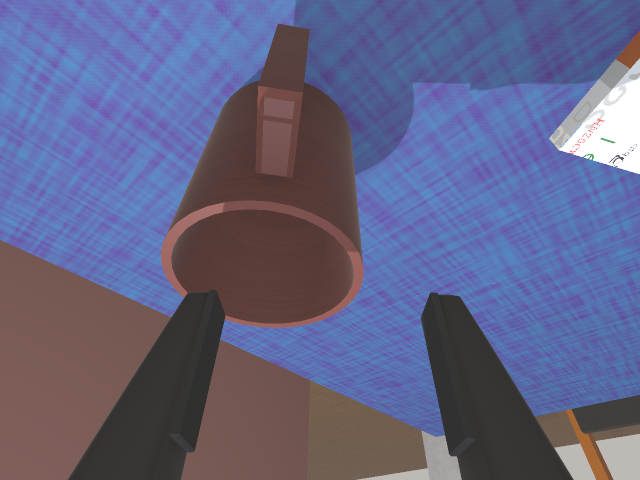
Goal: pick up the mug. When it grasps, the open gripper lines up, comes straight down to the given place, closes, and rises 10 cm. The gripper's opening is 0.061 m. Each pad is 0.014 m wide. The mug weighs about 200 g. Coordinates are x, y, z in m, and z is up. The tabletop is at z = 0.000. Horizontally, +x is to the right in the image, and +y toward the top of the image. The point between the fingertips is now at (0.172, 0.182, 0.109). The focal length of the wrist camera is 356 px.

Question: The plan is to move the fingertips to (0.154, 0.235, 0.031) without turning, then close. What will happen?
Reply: It's held firmly, and lifts cleanly.
